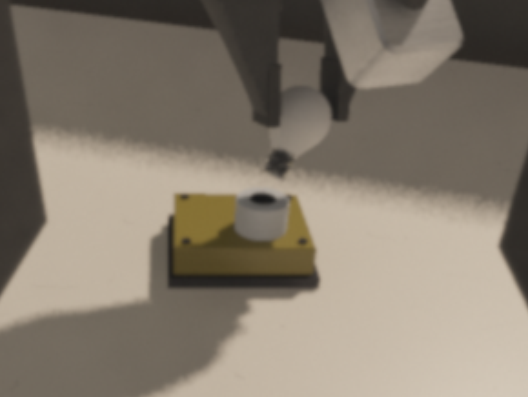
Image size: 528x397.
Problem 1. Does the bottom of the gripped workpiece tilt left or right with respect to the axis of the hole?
Left
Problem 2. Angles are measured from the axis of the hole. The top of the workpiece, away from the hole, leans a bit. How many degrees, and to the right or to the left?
20° to the right
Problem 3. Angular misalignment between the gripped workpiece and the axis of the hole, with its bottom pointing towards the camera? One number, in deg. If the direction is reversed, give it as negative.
29
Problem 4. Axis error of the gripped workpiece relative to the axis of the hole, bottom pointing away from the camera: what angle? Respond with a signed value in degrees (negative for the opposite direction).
-29
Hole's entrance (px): (262, 198)
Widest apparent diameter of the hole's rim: 28 px
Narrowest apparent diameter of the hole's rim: 13 px
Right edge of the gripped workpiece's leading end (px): (284, 182)
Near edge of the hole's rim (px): (262, 204)
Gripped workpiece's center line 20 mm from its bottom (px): (292, 134)
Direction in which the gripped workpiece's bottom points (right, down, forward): [-0.42, 0.90, 0.10]
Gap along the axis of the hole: 11.8 mm
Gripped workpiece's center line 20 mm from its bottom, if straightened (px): (276, 132)
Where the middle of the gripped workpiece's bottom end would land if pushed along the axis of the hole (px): (270, 200)
